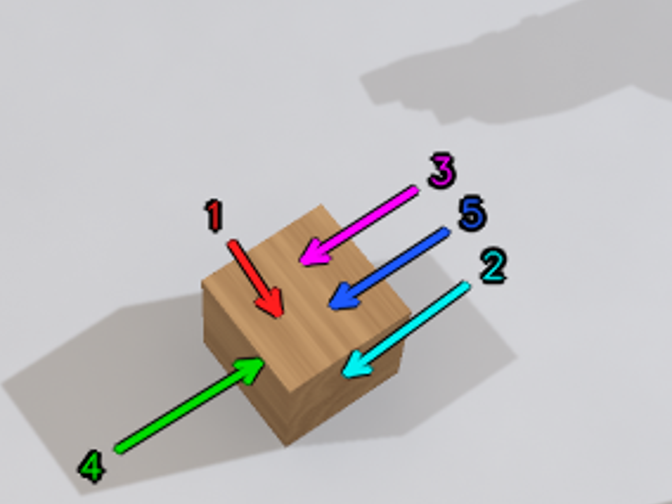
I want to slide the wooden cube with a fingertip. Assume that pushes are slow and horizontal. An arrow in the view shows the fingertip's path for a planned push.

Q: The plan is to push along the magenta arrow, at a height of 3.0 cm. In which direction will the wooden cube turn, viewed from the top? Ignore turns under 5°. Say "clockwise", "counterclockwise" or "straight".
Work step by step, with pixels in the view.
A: The push goes from (414, 190) to (305, 260).
In the view, it goes mostly left.
The center of mass is at (303, 328). Projected to the push's height, it's at (304, 317).
The push's line passes above the center of mass.
Pushing left, above the center of mass, turns it counterclockwise.
Answer: counterclockwise
